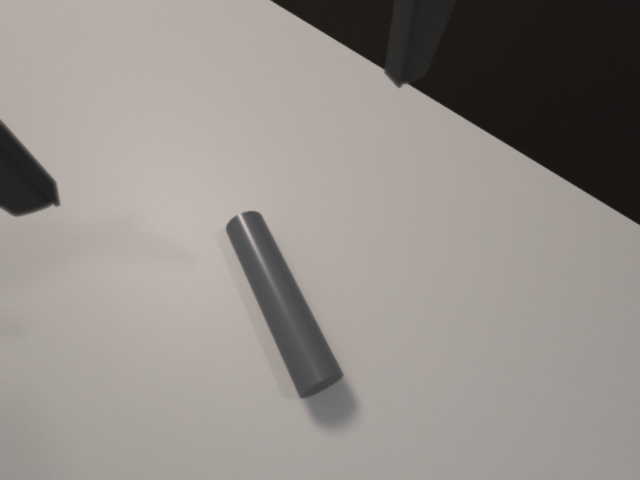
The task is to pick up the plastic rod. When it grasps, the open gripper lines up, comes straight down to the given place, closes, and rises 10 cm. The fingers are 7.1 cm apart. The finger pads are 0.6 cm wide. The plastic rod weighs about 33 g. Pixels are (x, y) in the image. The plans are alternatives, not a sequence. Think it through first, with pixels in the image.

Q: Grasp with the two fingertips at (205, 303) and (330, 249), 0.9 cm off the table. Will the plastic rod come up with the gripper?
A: Way in: clear.
The fingers overlap it by 1.3 cm from their tips.
Width at the pads: 2.1 cm
Once gripped, the pads press on it head-on.
Weight: about 33 g
Center of mass: (278, 296), 1.3 cm horizontally from the middle of where it's gripped
The pads can hold that.
Answer: Yes

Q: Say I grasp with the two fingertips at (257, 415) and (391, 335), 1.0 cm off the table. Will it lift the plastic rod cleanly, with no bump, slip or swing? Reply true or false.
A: Way in: clear.
The fingers overlap it by 1.2 cm from their tips.
Width at the pads: 2.1 cm
Once gripped, the pads press on it head-on.
Weight: about 33 g
Center of mass: (278, 296), 4.6 cm horizontally from the middle of where it's gripped
The pads can hold that.
Answer: true

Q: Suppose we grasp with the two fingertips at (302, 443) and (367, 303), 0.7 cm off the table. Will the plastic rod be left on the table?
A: Way in: clear.
The fingers overlap it by 1.5 cm from their tips.
They meet a corner or a slope.
That's too steep for friction to hold.
Answer: Yes.

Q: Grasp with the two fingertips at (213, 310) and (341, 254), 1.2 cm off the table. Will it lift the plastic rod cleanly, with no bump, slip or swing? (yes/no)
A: Way in: clear.
The fingers overlap it by 1.0 cm from their tips.
Width at the pads: 2.1 cm
Once gripped, the pads press on it about 10° from head-on.
Weight: about 33 g
Center of mass: (278, 296), 0.7 cm horizontally from the middle of where it's gripped
The pads can hold that.
Answer: yes

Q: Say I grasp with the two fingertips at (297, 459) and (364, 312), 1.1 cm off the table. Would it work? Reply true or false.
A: Way in: clear.
The fingers overlap it by 1.1 cm from their tips.
They meet a corner or a slope.
That's too steep for friction to hold.
Answer: false

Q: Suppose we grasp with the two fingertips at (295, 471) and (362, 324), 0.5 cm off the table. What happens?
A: Way in: clear.
The fingers overlap it by 1.6 cm from their tips.
They only catch its edge, so the first finger pushes it aside.
Answer: A finger catches its edge, and pushes it aside.

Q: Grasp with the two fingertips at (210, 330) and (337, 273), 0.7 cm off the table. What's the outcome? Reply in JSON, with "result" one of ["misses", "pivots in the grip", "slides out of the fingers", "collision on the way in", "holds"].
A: Way in: clear.
The fingers overlap it by 1.5 cm from their tips.
Width at the pads: 2.1 cm
Once gripped, the pads press on it head-on.
Weight: about 33 g
Center of mass: (278, 296), 0.0 cm horizontally from the middle of where it's gripped
The pads can hold that.
Answer: {"result": "holds"}

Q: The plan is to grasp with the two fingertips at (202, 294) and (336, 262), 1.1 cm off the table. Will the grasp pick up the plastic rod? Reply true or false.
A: Way in: clear.
The fingers overlap it by 1.2 cm from their tips.
Width at the pads: 2.3 cm
Once gripped, the pads press on it about 10° from head-on.
Weight: about 33 g
Center of mass: (278, 296), 1.2 cm horizontally from the middle of where it's gripped
The pads can hold that.
Answer: true
